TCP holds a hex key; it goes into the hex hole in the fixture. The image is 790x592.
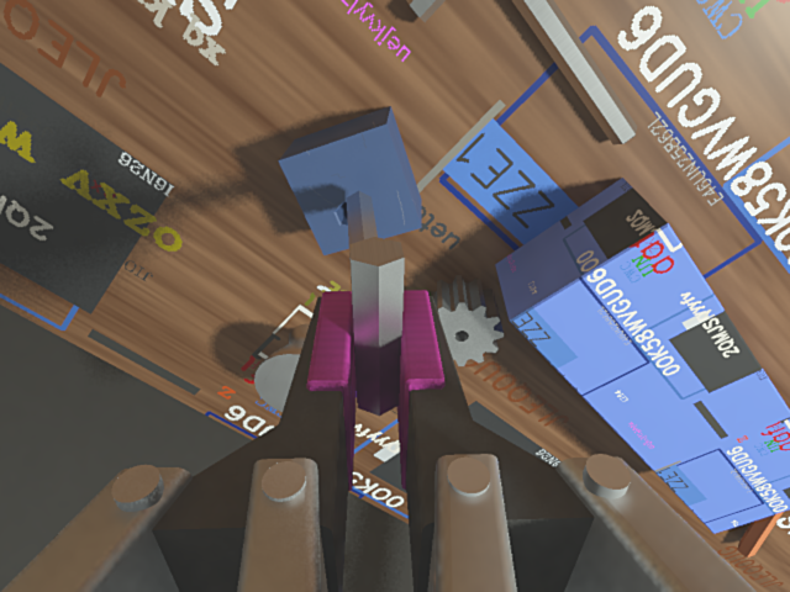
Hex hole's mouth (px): (349, 215)
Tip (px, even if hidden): (359, 203)
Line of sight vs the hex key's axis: 24°
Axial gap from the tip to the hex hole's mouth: 9 mm
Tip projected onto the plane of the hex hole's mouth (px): (362, 192)
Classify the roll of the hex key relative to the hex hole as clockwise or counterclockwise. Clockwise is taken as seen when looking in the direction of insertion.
Clockwise
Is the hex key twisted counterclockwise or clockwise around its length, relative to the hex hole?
Clockwise
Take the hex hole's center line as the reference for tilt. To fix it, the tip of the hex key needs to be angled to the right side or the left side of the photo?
It needs to be angled to the right side.
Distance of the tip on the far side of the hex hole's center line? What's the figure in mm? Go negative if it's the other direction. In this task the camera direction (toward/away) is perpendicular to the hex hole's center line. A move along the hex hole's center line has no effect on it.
-9
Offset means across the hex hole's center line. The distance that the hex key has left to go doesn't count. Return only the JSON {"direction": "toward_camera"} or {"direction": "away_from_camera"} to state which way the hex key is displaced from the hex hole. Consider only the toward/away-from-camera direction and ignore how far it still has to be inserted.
{"direction": "toward_camera"}
